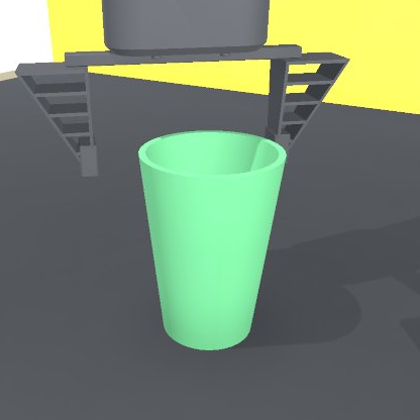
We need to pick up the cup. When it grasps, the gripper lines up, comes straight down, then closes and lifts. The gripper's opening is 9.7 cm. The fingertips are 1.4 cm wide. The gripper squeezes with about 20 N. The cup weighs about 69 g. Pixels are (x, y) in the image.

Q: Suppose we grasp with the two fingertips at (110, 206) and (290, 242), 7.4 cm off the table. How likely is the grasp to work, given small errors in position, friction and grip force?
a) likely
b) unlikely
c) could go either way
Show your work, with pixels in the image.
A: Way in: clear.
The fingers overlap it by 3.1 cm from their tips.
Width at the pads: 6.5 cm
Once gripped, the pads press on it about 20° from head-on.
Weight: about 69 g
Center of mass: (209, 246), 2.1 cm horizontally from the middle of where it's gripped
The pads can hold that.
Answer: a
